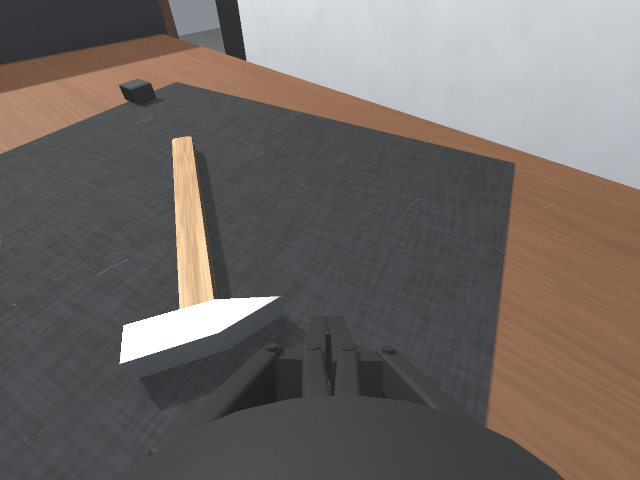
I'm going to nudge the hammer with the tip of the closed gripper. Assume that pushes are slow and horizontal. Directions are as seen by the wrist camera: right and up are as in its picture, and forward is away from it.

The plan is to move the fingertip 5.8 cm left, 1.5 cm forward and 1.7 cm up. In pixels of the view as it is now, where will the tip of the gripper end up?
[222, 296]

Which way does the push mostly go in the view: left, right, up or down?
left

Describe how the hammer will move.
It slides, and turns counterclockwise by about 20° (seen from above).
